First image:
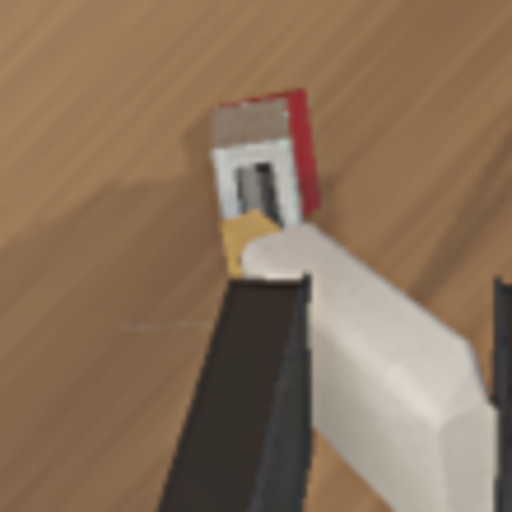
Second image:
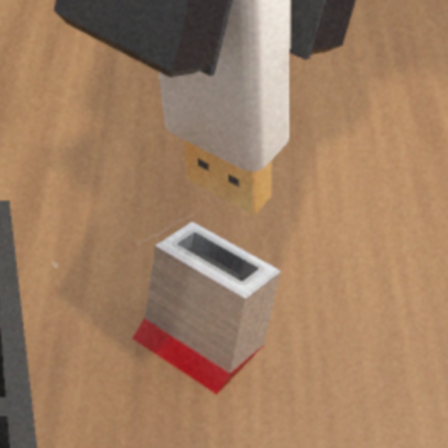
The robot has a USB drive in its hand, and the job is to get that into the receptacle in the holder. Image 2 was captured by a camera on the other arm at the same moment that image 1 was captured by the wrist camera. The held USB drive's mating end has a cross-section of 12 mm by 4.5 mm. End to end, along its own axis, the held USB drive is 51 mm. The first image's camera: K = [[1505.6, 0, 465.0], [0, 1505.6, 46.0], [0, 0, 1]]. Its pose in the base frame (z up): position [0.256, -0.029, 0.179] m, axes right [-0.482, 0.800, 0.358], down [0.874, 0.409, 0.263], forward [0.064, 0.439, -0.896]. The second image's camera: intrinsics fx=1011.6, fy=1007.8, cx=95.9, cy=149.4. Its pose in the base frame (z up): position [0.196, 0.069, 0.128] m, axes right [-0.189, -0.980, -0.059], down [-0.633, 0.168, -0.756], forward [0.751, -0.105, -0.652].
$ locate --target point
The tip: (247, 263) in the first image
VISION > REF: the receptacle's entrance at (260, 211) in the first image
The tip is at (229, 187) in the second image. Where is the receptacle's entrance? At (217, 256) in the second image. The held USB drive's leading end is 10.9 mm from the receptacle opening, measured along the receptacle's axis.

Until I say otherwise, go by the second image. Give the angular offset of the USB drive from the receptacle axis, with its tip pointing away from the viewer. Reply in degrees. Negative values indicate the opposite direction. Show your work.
If it were straight, the USB drive would be seen about 57° from end-on
It's seen about 39° from end-on
Its tail end leans 57 - 39 = 18° toward the viewer, so its tip points away from the viewer
Answer: 18

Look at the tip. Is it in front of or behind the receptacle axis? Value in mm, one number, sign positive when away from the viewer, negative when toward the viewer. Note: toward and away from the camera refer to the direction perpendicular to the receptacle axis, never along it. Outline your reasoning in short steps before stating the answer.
The second image: tip at (229, 187), receptacle at (217, 256)
The first image: tip at (247, 263), receptacle at (260, 211)
Let g be the gap along the axis, d the offset away from the second image's camera, and s the offset to the right in the second image
s ≈ -0.2 mm
In the second image it looks 10.2 mm out along the axis: 0.8 g + 0.59 d = 10.2
In the first image it looks -1.8 mm across the axis (right is positive): -0.82 d - 0.57 s = -1.8
Solving: g = 11.0 mm, d = 2.3 mm
Answer: 2.3

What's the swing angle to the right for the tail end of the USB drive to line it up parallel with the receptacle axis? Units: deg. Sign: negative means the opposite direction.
9

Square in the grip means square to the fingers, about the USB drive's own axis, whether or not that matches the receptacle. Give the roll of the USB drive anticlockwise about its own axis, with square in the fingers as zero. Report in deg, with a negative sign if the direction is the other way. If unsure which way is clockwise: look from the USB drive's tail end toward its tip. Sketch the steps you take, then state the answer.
Across its tip, its midline runs from (196, 170) to (263, 205)
Square in the fingers, that would run from (200, 166) to (259, 210)
So it's rolled about 9° anticlockwise
Answer: 9
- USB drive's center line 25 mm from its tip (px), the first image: (341, 347)
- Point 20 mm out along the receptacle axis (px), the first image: (265, 287)
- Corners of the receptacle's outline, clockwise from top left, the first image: (233, 166), (273, 160), (287, 254), (248, 260)
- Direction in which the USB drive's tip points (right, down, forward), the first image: [-0.49, -0.20, 0.85]
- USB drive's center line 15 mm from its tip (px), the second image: (225, 118)
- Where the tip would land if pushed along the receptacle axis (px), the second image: (218, 247)
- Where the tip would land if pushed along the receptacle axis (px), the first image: (246, 223)
